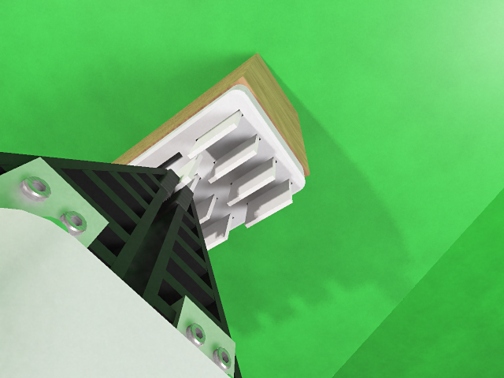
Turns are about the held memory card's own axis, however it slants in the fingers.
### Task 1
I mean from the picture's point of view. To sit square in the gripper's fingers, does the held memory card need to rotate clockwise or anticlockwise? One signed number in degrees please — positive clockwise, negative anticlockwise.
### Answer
0.0
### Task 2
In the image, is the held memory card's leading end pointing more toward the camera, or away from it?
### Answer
Away
